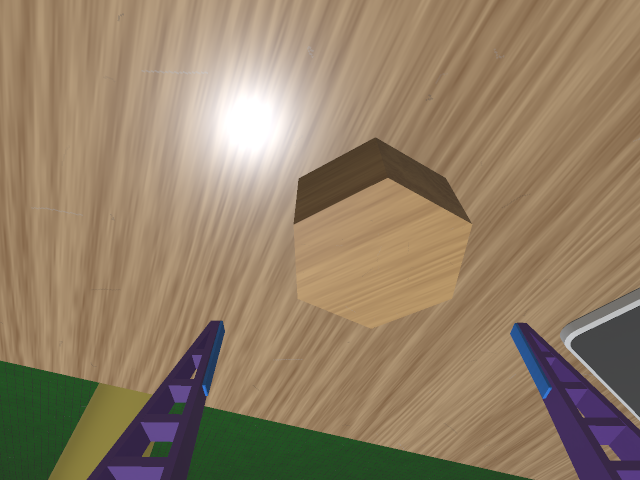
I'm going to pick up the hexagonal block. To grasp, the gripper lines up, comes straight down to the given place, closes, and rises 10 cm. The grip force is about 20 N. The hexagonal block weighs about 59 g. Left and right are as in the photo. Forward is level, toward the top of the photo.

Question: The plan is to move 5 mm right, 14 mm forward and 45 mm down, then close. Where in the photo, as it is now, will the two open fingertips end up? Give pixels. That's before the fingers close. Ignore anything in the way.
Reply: (253, 216) and (488, 218)

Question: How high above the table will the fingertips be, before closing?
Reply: 7 mm

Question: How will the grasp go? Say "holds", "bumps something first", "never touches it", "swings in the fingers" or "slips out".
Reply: holds
